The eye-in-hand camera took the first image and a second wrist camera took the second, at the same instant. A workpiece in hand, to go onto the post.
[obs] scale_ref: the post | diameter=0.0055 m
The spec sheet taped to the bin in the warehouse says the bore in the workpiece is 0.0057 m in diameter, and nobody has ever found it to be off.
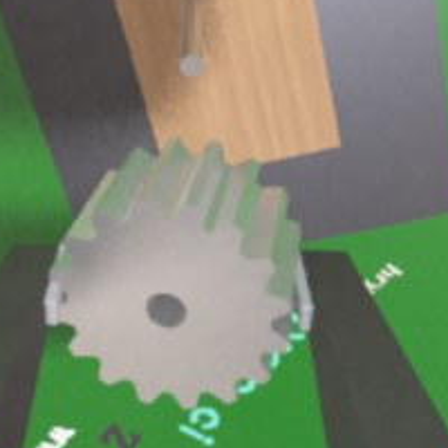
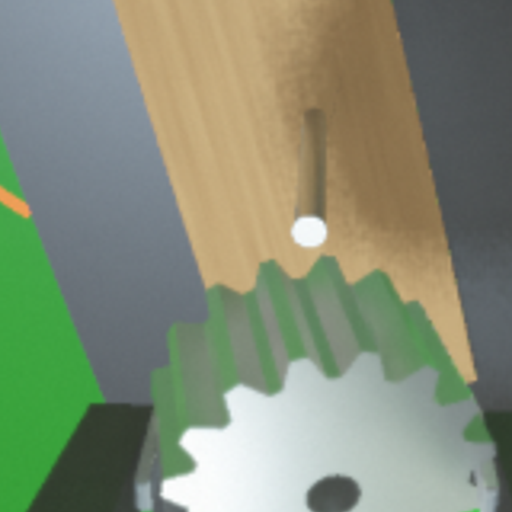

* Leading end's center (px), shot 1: [193, 234]
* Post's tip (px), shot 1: [191, 66]
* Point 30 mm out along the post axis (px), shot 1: [192, 120]
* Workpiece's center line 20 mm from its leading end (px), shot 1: [166, 309]
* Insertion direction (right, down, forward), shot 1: [0.02, -0.41, 0.91]
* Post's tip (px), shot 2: [309, 232]
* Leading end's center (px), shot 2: [298, 386]
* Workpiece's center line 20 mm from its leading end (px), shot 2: [332, 495]
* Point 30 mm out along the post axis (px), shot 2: [305, 317]
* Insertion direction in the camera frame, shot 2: [0.02, -0.40, 0.91]
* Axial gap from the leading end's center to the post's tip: 5.91 cm
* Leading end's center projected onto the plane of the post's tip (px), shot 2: [308, 194]
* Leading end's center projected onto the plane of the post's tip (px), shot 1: [192, 94]
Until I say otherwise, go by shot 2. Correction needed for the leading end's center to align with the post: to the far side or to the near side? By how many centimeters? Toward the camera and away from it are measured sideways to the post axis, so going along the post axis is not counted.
Far side, 0.69 cm
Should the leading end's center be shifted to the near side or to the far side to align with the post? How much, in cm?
Far side, 0.69 cm
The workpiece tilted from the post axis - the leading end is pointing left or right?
Left
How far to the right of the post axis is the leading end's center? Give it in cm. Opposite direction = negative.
-0.04
